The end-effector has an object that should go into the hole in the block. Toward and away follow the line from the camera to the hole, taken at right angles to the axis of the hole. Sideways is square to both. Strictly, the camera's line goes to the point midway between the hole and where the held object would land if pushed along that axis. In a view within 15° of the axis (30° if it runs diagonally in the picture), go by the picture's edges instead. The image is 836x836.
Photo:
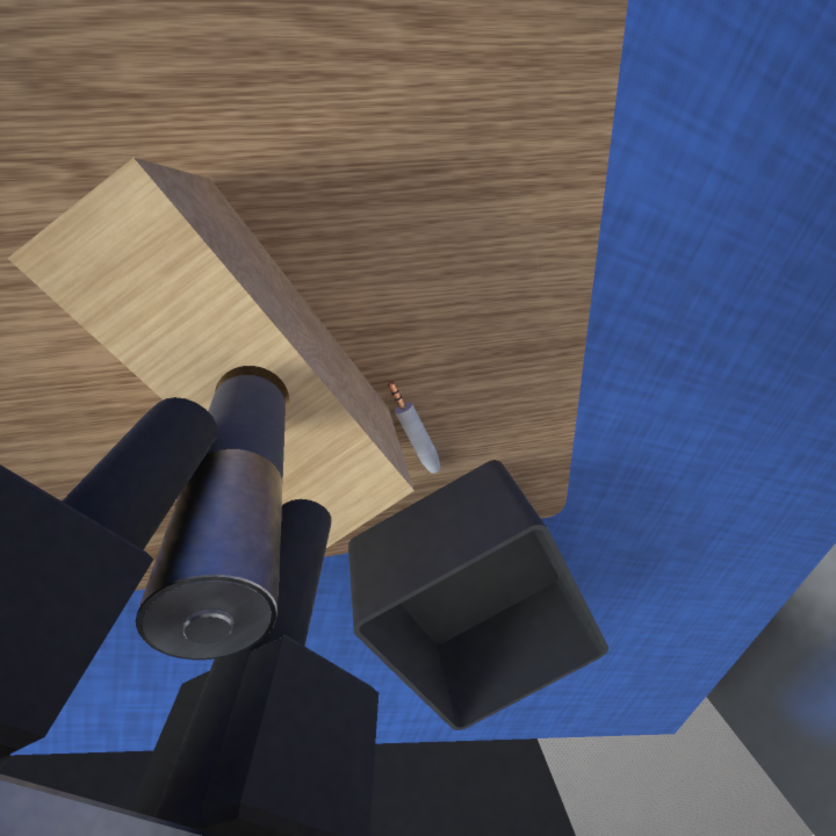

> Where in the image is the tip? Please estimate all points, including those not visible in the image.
(250, 405)
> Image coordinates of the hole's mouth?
(252, 399)
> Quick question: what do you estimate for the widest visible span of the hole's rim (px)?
75 px
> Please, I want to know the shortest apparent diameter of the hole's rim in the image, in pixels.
64 px
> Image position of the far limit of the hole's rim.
(241, 428)
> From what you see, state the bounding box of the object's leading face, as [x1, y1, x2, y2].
[213, 374, 285, 434]
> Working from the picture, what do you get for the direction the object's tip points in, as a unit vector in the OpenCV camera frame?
[-0.24, -0.49, 0.84]
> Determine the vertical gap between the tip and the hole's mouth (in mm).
4.2 mm
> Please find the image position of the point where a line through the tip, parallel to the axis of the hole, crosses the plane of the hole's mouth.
(252, 399)
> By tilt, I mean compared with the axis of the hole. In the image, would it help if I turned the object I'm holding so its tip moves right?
Yes
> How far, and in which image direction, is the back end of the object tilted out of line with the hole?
5° to the right
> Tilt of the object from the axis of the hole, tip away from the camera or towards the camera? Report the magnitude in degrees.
Towards, 3°
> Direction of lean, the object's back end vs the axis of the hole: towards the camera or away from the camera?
Away
